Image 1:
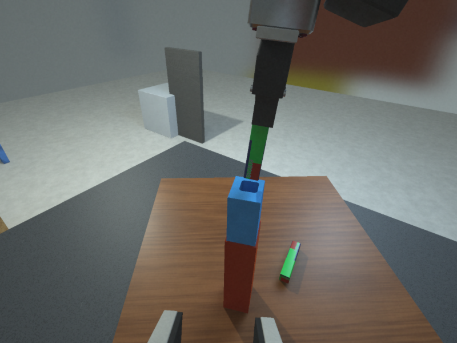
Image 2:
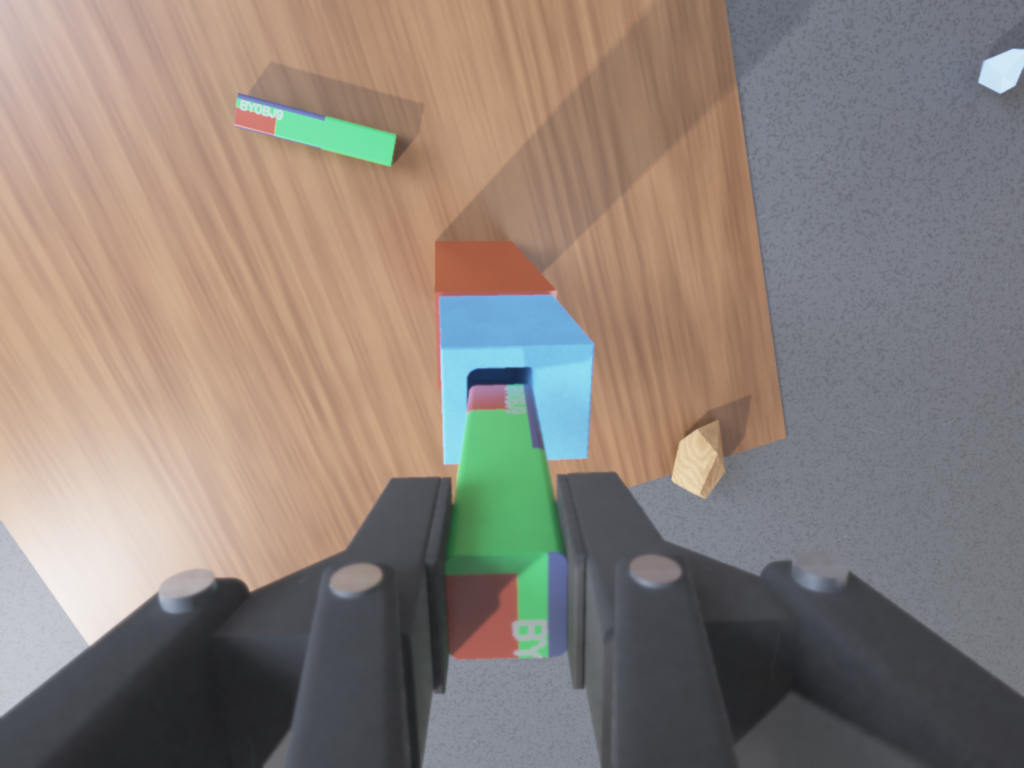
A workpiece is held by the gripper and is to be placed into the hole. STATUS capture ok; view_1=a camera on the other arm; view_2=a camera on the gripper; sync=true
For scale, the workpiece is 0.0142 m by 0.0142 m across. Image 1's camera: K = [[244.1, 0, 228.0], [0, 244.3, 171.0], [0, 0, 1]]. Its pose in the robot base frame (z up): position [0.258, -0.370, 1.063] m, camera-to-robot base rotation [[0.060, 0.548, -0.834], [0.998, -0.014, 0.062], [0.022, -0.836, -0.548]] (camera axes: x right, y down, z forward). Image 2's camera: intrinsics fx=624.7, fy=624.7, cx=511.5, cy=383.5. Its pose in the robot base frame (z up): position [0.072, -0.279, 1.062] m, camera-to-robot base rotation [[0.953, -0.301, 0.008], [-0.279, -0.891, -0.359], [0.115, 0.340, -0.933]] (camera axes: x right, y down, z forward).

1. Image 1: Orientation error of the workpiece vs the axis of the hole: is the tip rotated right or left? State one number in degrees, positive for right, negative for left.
-4
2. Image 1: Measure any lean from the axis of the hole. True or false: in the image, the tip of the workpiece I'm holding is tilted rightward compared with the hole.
False
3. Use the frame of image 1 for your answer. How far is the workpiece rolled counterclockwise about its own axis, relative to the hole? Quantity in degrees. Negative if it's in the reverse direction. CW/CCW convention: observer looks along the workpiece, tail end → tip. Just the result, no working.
1
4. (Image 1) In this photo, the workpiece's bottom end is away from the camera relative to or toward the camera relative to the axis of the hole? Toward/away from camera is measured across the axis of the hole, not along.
Away
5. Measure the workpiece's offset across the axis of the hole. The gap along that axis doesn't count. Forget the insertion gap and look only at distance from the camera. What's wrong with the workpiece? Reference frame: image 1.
Too far from the camera.
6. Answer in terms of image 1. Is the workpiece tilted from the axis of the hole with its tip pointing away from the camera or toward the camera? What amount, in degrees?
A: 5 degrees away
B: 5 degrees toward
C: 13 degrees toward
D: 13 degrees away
B
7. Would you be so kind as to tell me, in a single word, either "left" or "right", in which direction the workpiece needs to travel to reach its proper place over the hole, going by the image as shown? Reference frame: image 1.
left
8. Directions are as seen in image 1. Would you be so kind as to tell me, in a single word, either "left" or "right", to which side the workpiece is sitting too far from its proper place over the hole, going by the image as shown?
right
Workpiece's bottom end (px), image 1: [251, 175]
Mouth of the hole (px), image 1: [249, 186]
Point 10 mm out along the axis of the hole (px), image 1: [250, 177]
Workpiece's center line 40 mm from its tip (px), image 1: [258, 136]
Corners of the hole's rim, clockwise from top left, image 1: [242, 180], [259, 182], [257, 193], [238, 190]
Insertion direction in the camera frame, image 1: [-0.02, 0.84, 0.55]
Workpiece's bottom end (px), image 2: [502, 415]
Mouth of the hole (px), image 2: [502, 401]
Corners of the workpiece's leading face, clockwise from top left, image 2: [469, 385], [533, 384], [534, 444], [471, 446]
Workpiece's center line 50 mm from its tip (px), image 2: [505, 526]
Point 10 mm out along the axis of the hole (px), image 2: [507, 417]
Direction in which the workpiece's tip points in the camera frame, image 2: [-0.02, -0.28, 0.96]
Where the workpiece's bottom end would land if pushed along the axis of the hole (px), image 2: [497, 396]
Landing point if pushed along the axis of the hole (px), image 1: [250, 185]
